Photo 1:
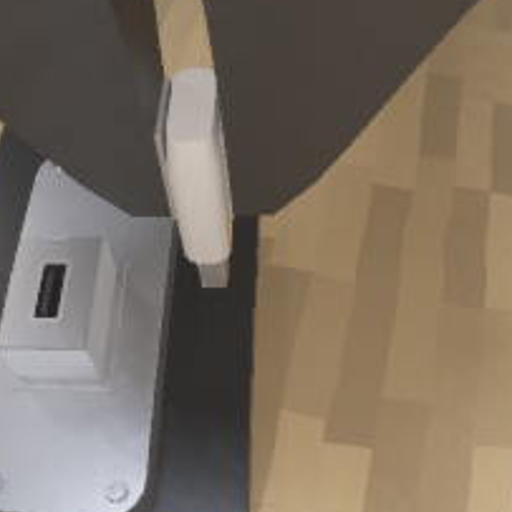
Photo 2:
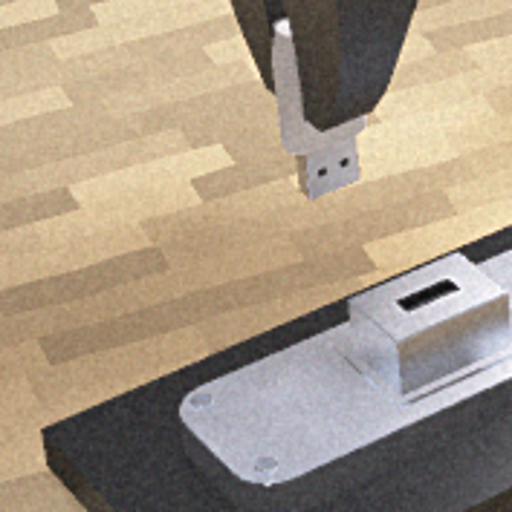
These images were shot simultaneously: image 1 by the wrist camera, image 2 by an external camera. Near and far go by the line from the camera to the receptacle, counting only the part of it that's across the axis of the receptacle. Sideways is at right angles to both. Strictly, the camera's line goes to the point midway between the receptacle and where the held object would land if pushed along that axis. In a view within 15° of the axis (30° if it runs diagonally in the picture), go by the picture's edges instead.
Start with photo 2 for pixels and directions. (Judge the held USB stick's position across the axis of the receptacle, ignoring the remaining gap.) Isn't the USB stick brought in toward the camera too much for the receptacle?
No

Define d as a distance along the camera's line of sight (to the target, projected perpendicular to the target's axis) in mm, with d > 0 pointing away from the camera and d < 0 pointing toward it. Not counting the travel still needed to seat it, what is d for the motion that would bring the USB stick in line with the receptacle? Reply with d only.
-29

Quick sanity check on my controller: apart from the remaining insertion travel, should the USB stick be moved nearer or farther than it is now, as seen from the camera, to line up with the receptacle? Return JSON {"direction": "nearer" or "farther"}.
{"direction": "nearer"}

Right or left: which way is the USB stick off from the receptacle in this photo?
It's off to the left.

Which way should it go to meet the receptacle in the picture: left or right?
Right
